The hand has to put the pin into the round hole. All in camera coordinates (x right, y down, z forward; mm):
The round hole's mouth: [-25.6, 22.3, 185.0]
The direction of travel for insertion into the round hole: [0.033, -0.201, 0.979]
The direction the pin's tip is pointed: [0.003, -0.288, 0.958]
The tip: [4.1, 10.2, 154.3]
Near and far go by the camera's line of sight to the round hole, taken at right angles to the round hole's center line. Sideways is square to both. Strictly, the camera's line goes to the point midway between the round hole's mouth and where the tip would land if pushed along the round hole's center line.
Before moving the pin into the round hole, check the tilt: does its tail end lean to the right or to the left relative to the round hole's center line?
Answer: right

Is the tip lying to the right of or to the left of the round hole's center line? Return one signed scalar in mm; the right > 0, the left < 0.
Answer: +24

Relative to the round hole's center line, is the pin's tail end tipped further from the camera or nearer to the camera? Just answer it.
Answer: further

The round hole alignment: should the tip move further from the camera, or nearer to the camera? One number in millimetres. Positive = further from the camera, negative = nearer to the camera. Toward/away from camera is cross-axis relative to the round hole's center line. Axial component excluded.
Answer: +27
